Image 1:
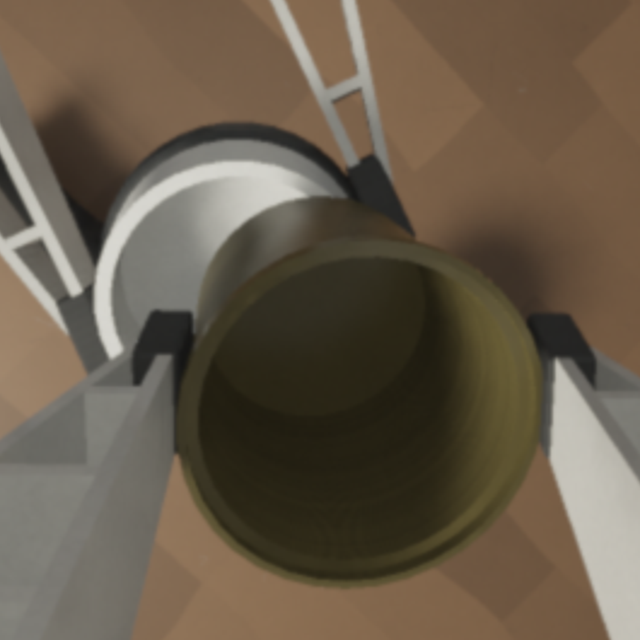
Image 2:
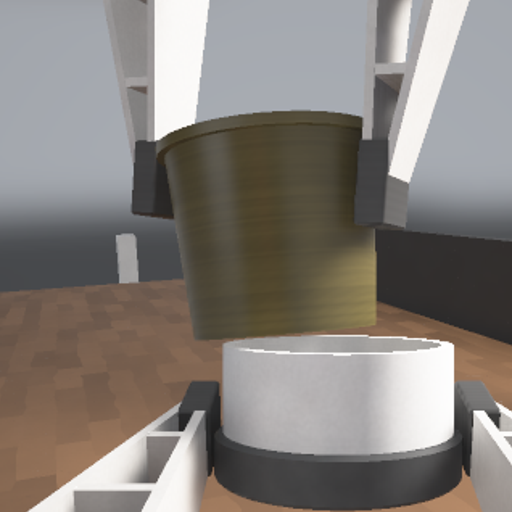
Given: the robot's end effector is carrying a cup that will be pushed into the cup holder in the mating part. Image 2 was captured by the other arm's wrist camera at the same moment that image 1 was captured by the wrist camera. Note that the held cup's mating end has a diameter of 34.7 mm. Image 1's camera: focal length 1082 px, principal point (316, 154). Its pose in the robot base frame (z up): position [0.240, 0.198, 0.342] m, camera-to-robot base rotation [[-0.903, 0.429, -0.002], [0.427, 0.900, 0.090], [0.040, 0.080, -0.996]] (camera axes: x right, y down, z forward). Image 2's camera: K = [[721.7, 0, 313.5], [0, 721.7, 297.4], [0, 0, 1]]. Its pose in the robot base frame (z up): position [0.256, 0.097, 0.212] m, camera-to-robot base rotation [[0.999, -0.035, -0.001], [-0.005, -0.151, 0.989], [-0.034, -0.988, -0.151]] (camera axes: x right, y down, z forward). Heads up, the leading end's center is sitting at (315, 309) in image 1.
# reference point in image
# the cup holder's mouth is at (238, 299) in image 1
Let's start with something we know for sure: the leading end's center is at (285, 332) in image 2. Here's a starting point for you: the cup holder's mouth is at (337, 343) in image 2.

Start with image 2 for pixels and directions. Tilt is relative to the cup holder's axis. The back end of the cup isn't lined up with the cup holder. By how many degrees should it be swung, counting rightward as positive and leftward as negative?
+5°

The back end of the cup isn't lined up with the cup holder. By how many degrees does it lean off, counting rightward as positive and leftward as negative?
-5°

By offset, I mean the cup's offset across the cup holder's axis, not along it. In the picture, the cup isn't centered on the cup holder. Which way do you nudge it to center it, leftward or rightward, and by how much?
Rightward, 9.7 mm

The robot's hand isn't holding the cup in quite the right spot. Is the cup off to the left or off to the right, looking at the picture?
It's off to the left.

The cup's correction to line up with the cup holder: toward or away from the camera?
Toward

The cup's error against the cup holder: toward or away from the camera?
Away

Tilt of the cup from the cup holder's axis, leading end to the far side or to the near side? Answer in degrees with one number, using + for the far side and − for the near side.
-2

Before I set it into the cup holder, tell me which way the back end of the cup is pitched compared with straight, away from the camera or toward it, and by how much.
Away from the camera by 2°
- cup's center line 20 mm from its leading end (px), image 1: (339, 363)
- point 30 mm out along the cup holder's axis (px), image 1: (237, 385)
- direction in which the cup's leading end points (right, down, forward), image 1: [-0.16, -0.21, 0.96]
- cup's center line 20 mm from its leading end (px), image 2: (276, 228)
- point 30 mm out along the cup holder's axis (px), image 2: (337, 179)
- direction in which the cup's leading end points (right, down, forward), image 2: [0.09, 1.00, -0.02]
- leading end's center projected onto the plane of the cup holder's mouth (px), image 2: (285, 341)
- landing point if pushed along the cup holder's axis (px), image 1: (314, 305)
